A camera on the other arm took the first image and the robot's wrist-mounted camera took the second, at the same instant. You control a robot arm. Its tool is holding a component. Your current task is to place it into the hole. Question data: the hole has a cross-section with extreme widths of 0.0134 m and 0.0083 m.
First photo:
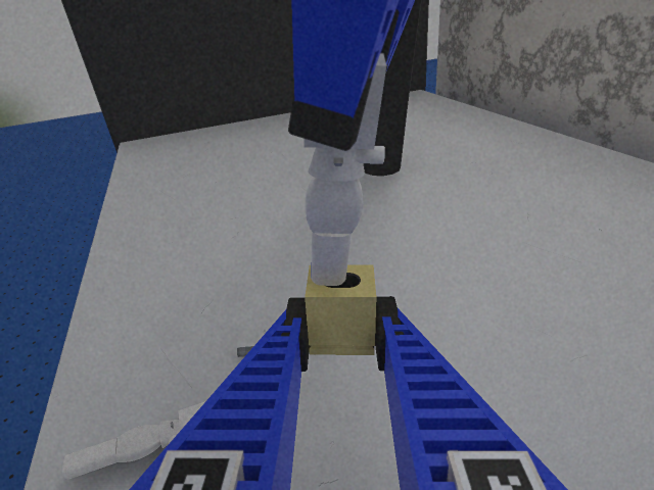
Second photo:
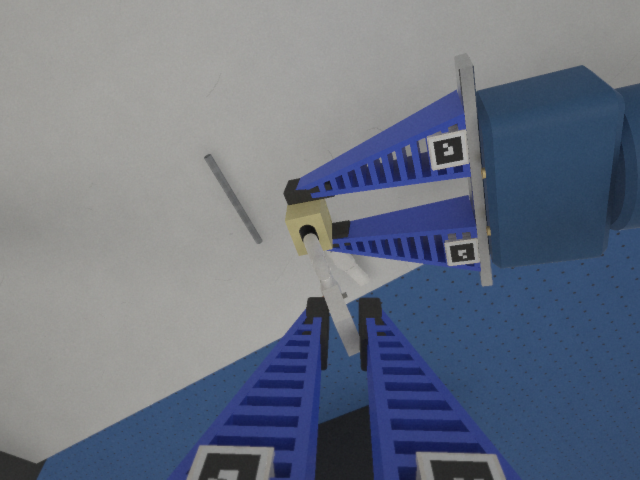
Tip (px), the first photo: (328, 277)
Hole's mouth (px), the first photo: (340, 280)
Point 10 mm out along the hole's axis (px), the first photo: (340, 257)
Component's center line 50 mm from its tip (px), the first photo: (336, 164)
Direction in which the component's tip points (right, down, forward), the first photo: [-0.04, 0.69, 0.72]
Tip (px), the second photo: (311, 243)
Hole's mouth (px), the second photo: (309, 235)
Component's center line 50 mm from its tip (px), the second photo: (332, 293)
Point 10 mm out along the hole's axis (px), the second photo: (308, 246)
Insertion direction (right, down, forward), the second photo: [0.03, -0.59, 0.80]
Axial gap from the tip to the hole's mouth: 1.3 mm
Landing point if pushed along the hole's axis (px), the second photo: (311, 241)
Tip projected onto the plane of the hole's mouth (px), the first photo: (328, 280)
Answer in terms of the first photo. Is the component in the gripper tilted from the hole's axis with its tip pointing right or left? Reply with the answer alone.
Left
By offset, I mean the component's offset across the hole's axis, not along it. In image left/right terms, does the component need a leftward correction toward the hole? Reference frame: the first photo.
No
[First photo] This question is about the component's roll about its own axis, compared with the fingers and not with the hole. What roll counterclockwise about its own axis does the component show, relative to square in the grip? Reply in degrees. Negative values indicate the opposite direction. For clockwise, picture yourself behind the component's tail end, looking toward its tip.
18
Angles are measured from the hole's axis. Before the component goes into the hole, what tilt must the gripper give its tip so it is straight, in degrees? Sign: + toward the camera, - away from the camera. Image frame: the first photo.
+15°
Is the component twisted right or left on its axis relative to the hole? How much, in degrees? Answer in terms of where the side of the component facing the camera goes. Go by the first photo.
Right, 3°
